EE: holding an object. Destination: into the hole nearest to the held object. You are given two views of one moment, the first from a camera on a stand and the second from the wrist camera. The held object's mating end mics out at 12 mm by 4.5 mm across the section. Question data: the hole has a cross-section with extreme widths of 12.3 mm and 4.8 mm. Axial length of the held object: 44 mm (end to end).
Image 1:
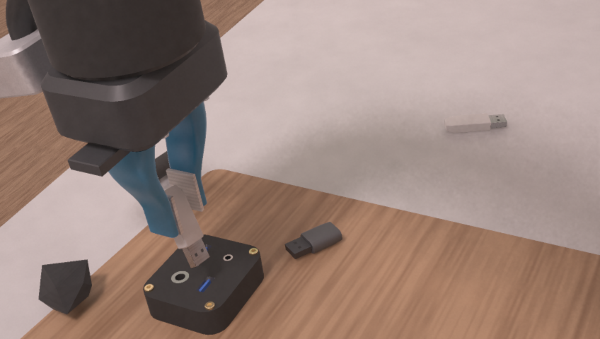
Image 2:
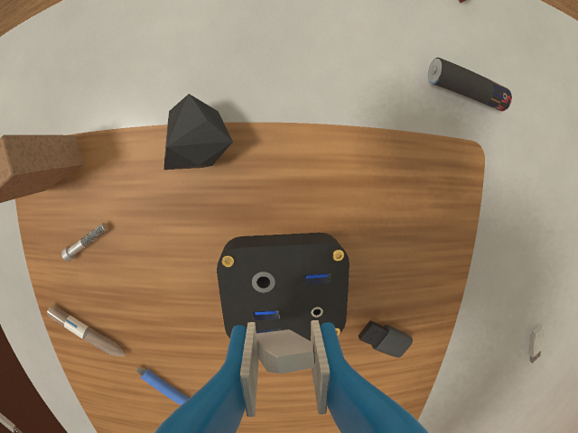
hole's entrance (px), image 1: (205, 284)
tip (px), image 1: (200, 262)
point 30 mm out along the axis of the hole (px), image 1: (195, 241)
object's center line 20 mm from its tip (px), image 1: (185, 229)
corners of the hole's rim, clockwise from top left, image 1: (208, 276), (215, 278), (203, 292), (195, 290)
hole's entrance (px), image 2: (265, 315)
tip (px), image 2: (266, 335)
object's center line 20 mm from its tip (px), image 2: (276, 344)
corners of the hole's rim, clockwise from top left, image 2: (251, 311), (279, 310), (279, 319), (252, 320)
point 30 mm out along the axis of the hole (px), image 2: (266, 357)
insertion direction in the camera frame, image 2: [-0.08, -0.22, 0.97]
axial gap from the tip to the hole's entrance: 15.4 mm
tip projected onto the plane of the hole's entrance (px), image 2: (266, 315)
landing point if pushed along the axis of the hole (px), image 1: (205, 284)

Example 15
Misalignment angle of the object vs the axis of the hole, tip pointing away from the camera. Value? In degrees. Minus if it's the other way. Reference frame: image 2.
26

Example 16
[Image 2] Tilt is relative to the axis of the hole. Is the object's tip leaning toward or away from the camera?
It's leaning away from the camera.

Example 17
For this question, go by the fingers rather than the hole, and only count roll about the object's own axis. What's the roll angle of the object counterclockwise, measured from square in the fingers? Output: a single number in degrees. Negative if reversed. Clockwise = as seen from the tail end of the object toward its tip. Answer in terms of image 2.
4

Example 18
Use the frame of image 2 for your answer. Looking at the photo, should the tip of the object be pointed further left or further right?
It should be pointed further right.
